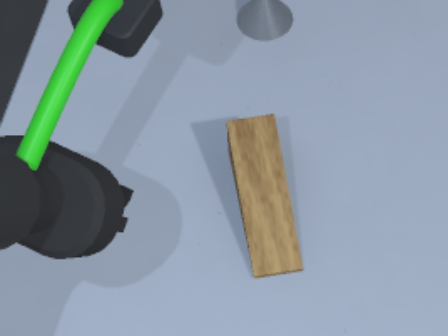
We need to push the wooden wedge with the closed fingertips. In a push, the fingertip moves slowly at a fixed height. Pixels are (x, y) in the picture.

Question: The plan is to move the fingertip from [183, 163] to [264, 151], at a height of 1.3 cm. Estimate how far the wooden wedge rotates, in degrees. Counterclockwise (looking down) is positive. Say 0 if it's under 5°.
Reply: -25
